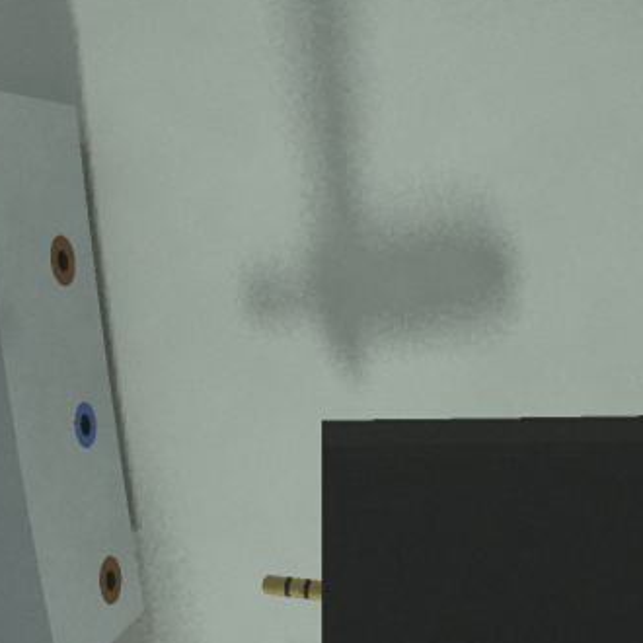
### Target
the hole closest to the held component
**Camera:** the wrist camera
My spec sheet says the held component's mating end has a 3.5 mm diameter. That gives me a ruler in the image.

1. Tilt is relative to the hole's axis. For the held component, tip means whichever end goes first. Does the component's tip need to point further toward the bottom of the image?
Yes

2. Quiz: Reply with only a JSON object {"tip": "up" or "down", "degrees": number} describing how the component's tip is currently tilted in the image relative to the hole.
{"tip": "up", "degrees": 7}

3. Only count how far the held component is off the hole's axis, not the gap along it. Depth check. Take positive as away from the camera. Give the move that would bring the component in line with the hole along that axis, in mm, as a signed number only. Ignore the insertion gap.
+4

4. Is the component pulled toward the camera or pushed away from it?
pulled

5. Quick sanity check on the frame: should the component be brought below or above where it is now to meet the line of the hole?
Above

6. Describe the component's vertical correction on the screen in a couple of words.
Move it up

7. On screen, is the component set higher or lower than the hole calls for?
lower
